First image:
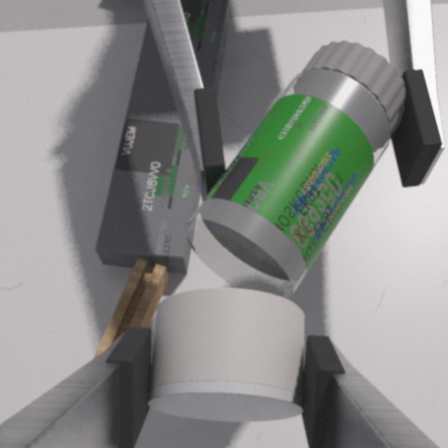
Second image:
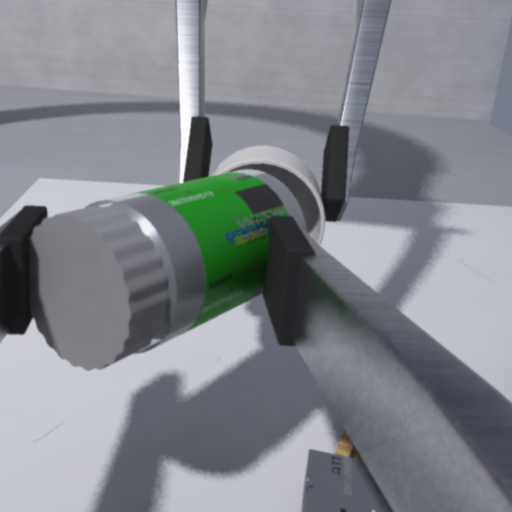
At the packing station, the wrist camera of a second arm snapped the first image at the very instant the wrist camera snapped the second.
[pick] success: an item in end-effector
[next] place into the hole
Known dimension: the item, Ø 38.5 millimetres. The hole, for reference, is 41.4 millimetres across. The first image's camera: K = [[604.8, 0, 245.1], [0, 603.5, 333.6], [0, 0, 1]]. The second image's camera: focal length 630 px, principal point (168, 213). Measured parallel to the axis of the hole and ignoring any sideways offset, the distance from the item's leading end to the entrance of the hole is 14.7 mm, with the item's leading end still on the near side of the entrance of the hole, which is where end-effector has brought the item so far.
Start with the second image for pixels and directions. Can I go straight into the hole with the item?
Not yet. Tilt the item's rear end 29.6 degrees to the right, pivoting on its leading end. Shift the item 2 mm away from the viewer. Then guide it straight in.
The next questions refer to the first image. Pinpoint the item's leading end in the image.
(235, 266)
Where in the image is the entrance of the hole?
(230, 314)
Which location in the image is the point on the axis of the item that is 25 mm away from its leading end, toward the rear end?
(277, 204)
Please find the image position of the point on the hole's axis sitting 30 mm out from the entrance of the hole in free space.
(235, 224)
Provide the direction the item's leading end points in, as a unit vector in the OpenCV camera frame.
[-0.53, 0.81, -0.25]
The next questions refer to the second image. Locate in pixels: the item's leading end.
(255, 228)
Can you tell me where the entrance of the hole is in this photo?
(258, 223)
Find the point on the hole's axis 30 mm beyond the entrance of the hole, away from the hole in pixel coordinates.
(254, 250)
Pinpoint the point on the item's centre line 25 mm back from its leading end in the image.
(208, 245)
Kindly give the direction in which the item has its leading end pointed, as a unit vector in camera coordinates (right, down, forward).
[0.64, -0.17, 0.75]
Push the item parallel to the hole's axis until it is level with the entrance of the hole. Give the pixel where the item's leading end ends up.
(257, 216)
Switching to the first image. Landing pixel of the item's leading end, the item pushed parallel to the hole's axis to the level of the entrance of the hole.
(232, 312)
